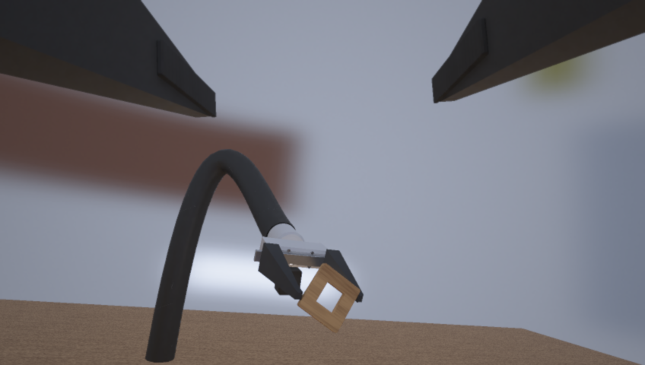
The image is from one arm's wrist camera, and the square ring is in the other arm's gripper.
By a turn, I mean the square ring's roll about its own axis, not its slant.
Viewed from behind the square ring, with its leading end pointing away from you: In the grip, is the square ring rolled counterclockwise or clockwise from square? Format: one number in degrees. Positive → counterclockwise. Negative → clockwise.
30.5

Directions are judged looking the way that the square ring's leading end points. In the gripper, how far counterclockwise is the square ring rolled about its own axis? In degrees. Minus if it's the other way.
30.5

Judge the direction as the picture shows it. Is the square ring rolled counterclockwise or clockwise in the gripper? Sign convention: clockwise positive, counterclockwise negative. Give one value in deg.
30.5

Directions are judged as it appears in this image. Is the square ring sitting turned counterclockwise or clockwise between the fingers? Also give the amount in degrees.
Clockwise, 30.5°
